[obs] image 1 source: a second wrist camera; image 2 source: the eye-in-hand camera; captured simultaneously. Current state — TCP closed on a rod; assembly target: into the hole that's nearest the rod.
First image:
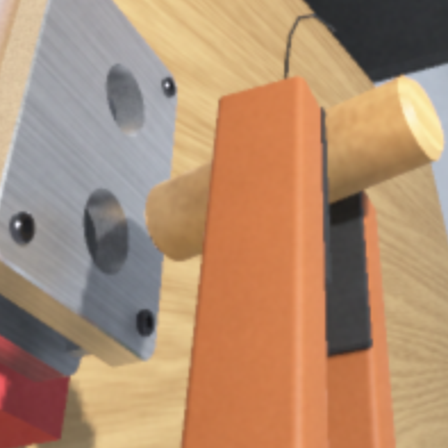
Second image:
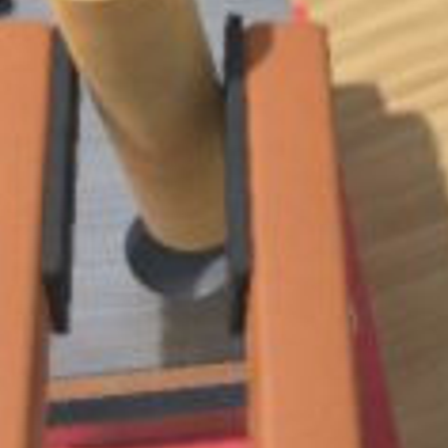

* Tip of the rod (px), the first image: (166,224)
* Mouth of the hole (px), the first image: (107,230)
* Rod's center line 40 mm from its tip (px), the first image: (375,136)
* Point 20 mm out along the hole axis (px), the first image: (215,204)
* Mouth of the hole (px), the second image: (181,246)
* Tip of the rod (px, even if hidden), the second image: (198,205)
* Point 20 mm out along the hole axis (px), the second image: (182,162)
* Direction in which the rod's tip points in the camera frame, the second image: [0.20, 0.58, 0.79]
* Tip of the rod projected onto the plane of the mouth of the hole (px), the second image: (197,246)
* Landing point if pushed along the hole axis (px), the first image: (113,236)
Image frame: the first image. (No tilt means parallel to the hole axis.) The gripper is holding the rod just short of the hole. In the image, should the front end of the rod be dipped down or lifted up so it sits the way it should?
up
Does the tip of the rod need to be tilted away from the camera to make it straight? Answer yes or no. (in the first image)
no
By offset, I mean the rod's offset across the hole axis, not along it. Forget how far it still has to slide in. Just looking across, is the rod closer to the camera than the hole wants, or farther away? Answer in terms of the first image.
farther away
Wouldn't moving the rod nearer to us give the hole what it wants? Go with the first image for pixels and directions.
Yes
